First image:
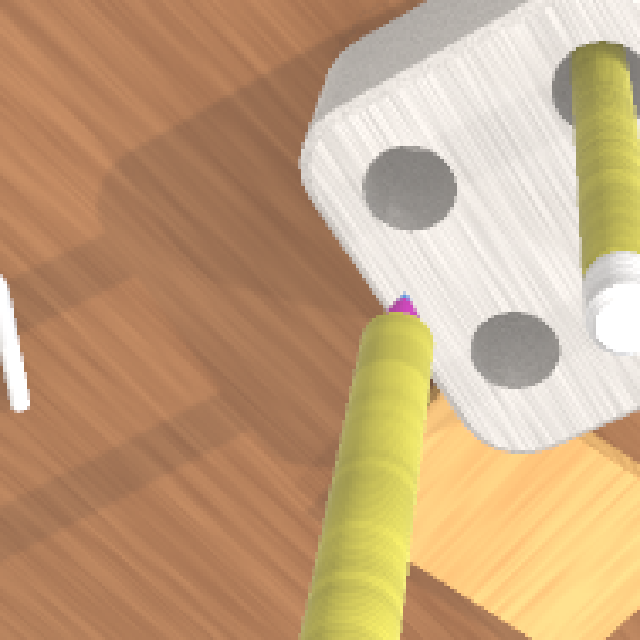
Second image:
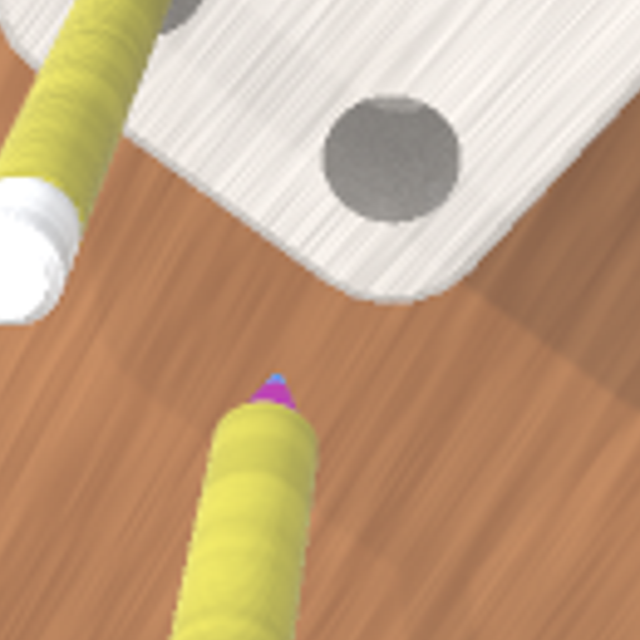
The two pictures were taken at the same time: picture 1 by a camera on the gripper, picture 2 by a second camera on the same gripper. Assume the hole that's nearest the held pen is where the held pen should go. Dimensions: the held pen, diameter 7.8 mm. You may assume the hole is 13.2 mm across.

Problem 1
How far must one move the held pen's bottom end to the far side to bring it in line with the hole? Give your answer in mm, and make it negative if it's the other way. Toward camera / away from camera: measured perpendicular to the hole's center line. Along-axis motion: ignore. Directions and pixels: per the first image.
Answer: 7.0
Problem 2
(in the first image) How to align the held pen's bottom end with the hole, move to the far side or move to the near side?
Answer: far side
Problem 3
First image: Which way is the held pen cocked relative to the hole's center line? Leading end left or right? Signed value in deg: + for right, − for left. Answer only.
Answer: 0
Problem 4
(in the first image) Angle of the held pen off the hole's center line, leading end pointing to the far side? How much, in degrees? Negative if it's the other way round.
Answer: 0
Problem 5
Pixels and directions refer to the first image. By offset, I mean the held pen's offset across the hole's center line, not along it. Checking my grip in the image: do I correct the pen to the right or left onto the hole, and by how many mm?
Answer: Left, 1.7 mm
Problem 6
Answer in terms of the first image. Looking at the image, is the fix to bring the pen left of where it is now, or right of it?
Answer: The fix is to bring it left.
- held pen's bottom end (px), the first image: (405, 296)
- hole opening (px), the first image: (409, 188)
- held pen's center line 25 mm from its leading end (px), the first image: (385, 417)
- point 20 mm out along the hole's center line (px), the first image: (398, 253)
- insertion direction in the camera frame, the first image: [0.11, -0.47, 0.88]
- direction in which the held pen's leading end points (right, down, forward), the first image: [0.11, -0.47, 0.88]
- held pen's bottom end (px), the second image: (277, 378)
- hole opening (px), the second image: (391, 160)
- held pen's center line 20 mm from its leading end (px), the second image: (253, 516)
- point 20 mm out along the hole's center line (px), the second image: (382, 251)
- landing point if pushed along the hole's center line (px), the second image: (315, 156)
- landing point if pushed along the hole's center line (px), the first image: (429, 145)
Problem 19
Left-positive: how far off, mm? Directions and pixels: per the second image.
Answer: 7.2 mm
